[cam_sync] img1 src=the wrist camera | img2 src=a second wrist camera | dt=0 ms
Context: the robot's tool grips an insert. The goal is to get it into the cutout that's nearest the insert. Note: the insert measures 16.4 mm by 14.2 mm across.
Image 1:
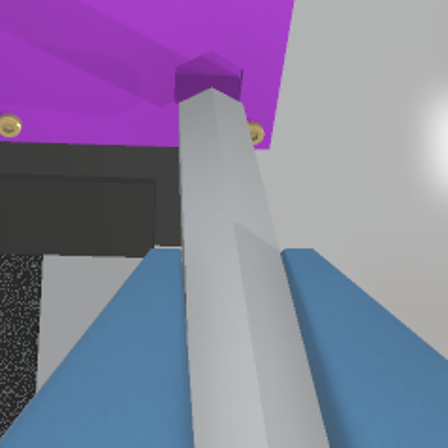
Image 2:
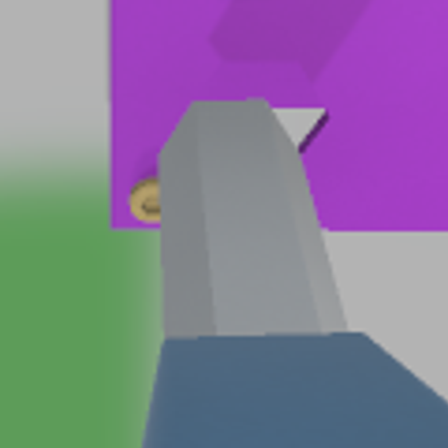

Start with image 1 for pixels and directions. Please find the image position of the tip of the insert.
[210, 118]

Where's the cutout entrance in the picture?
[208, 85]

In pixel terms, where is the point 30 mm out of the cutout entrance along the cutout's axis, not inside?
[223, 160]

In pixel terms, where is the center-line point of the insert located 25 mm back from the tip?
[219, 192]

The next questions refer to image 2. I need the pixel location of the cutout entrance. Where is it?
[255, 118]

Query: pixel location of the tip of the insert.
[228, 154]

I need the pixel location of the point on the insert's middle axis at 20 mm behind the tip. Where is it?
[244, 259]

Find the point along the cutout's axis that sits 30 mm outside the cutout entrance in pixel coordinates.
[295, 276]

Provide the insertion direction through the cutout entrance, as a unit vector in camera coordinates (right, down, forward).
[0.00, -0.44, 0.90]

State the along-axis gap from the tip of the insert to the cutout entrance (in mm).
8.2

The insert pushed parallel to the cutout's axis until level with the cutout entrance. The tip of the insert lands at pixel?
[221, 118]

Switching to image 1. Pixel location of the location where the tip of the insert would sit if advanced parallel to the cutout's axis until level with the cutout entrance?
[206, 101]

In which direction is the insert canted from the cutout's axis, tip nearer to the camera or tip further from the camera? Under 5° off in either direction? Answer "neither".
neither

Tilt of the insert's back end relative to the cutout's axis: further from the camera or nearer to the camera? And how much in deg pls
1° further

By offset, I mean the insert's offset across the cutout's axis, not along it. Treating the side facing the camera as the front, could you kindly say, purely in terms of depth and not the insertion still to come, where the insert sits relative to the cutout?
Behind it

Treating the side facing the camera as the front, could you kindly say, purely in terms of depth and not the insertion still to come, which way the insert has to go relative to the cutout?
Toward the front

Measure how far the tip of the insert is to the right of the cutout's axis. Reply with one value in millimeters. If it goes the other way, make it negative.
-1.1

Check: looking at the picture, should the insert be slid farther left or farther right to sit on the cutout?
Farther right

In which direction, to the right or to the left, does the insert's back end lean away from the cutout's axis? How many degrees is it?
2° left

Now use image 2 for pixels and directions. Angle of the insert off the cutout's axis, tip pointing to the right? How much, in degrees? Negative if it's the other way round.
1

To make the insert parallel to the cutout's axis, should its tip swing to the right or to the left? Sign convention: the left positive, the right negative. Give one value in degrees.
1
